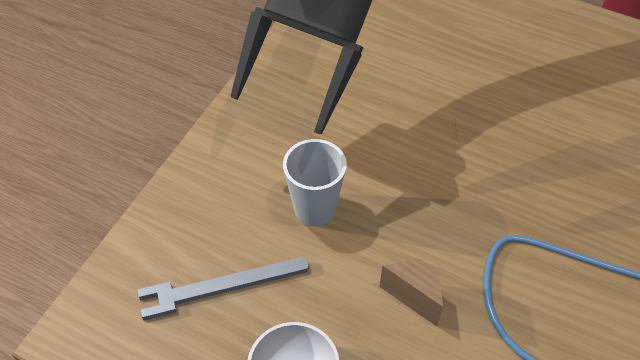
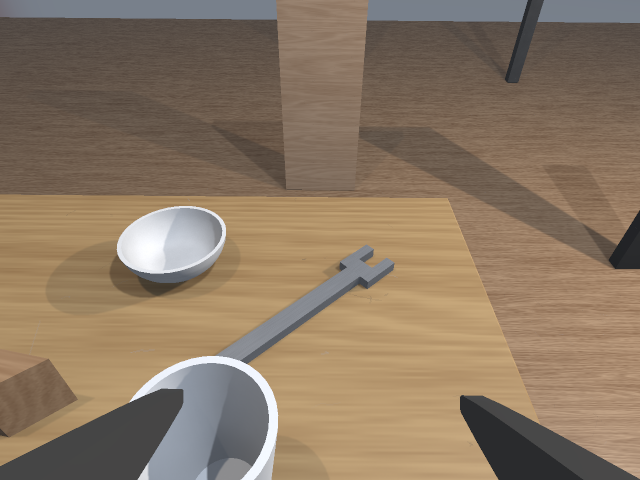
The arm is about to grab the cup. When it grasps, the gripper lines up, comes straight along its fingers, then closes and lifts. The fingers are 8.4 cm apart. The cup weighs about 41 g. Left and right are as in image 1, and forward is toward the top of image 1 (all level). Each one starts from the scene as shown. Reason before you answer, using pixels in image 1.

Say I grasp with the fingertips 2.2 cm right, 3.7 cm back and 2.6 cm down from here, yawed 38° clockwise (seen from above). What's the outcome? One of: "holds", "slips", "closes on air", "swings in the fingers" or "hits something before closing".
Open fingertips: (282, 132) and (316, 198)
Their height above the table: 8.7 cm
Way in: clear.
Between the pads: nothing. They close 1.1 cm to the side of it.
Answer: closes on air

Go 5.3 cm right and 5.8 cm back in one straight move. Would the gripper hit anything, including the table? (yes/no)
Path of the gripper's tip: (275, 115) to (332, 165)
Height above the table: 11.3 cm to 11.3 cm
Nothing is in the way.
Answer: no

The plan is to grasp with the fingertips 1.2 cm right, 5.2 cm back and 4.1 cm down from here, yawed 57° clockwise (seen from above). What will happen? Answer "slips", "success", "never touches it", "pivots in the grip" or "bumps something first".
Open fingertips: (285, 151) and (291, 224)
Their height above the table: 7.1 cm
Way in: a finger hits the cup at (294, 145).
Answer: bumps something first

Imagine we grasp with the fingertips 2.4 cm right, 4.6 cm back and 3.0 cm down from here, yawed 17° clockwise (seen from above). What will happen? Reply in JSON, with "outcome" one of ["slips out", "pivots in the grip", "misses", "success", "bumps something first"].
Open fingertips: (270, 148) and (333, 200)
Their height above the table: 8.3 cm
Way in: clear.
Between the pads: nothing. They close 0.6 cm to the side of it.
Answer: {"outcome": "misses"}

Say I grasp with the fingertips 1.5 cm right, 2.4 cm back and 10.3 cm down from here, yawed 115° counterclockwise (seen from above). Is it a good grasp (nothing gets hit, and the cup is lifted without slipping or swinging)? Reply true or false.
Open fingertips: (290, 234) and (297, 166)
Their height above the table: 1.0 cm
Way in: clear.
The fingers overlap it by 0.3 cm from their tips.
They only catch its edge, so the first finger pushes it aside.
Answer: false

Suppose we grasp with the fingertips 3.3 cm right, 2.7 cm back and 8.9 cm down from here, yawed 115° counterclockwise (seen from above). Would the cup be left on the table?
Open fingertips: (308, 229) and (313, 161)
Their height above the table: 2.4 cm
Way in: clear.
The fingers overlap it by 3.2 cm from their tips.
Width at the pads: 4.7 cm
Once gripped, the pads press on it about 15° from head-on.
Weight: about 41 g
Center of mass: (314, 188)
The pads can hold that.
Answer: No

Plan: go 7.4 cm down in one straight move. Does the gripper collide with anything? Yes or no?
Path of the gripper's tip: (275, 115) to (278, 163)
Height above the table: 11.3 cm to 3.9 cm
After 4.4 cm, a finger hits the cup at (323, 143).
Answer: Yes
